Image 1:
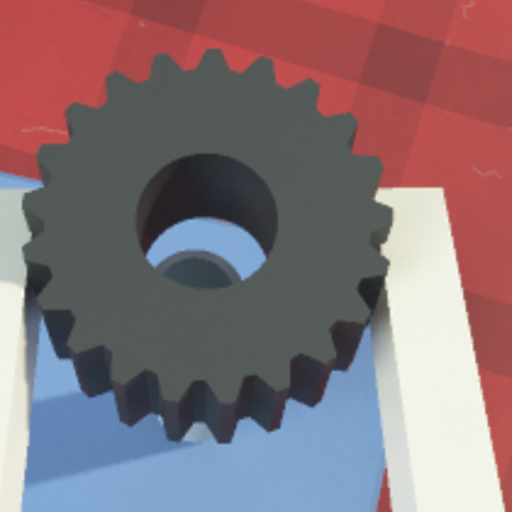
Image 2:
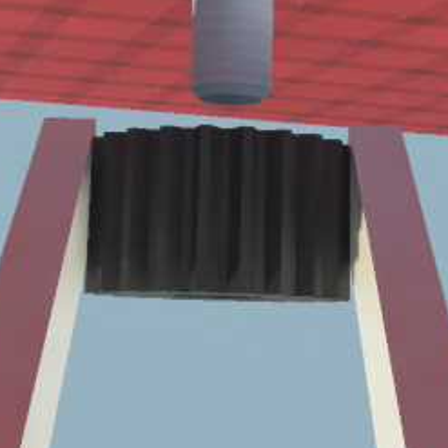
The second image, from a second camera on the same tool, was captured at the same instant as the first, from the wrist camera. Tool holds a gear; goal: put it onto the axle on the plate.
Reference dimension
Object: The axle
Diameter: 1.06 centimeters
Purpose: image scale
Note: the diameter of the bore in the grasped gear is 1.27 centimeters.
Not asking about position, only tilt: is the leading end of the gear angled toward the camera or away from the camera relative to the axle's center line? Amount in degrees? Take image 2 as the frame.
0.0 degrees
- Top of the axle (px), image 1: x=194, y=295
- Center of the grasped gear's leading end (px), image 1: x=205, y=278
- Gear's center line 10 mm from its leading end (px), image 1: x=206, y=249
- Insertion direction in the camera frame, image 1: [0.03, 0.31, 0.95]
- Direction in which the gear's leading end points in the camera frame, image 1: [0.03, 0.31, 0.95]
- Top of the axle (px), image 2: x=230, y=99
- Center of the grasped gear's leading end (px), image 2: x=220, y=145
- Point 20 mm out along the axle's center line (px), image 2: x=226, y=255
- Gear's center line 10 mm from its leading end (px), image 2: x=218, y=223
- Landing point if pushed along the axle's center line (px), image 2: x=221, y=99
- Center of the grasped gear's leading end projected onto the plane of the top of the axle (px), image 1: x=205, y=294
